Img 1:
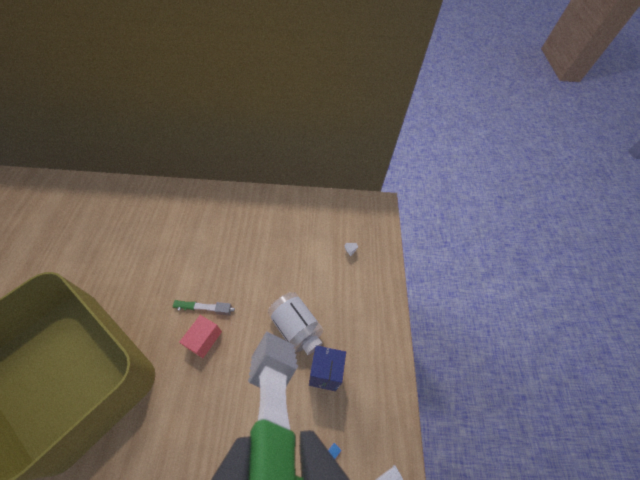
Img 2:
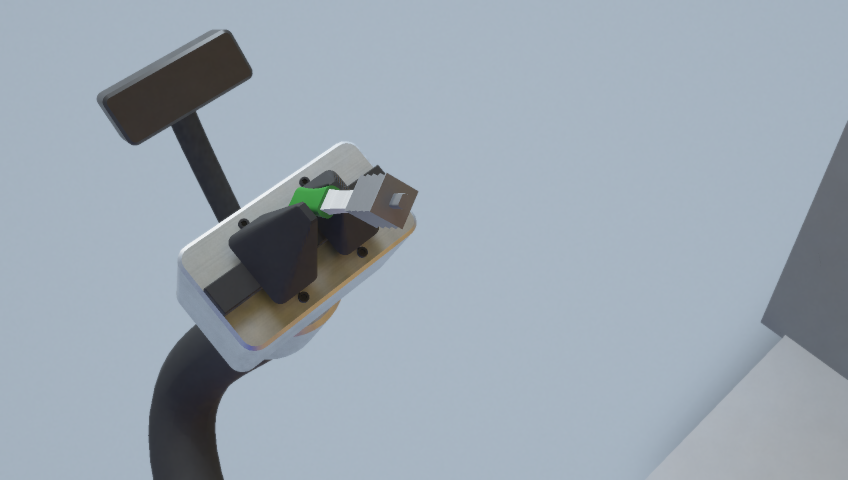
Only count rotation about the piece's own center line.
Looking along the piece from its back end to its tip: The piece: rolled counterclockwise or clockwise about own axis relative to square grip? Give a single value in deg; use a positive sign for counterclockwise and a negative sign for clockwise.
-31
